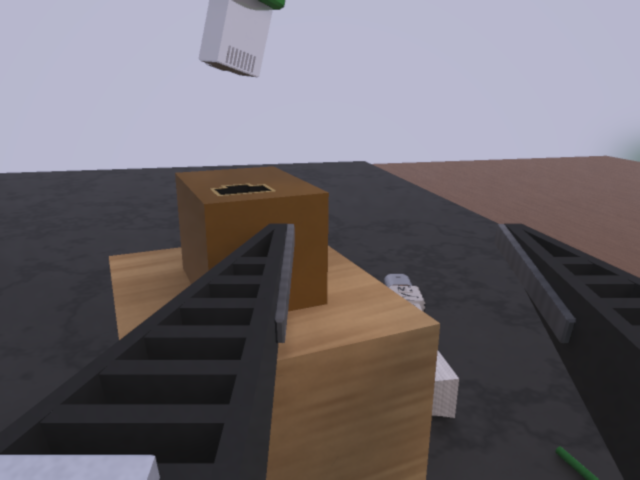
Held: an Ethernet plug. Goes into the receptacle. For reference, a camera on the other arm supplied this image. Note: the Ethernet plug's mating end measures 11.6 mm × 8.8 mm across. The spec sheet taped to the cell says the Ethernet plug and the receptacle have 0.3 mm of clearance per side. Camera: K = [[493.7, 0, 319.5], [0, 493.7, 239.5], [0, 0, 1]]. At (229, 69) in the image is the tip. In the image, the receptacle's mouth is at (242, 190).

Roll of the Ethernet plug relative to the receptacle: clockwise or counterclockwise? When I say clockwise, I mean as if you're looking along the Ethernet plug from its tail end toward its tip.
counterclockwise
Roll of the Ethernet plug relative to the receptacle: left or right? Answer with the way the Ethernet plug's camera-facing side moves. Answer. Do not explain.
right
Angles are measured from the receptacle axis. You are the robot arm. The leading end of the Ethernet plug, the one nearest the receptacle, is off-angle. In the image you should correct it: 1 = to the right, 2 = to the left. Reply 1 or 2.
1
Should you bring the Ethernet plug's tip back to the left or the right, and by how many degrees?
The right, 14°
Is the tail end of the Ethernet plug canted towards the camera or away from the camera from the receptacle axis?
away
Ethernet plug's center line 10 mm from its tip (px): (238, 21)
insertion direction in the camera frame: [-0.01, 0.95, 0.31]
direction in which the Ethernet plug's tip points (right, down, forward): [-0.23, 0.96, 0.16]
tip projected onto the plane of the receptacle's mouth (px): (234, 190)
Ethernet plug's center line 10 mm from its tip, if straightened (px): (226, 18)
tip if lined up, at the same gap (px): (237, 69)
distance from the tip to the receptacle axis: 2 mm
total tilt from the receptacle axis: 15°
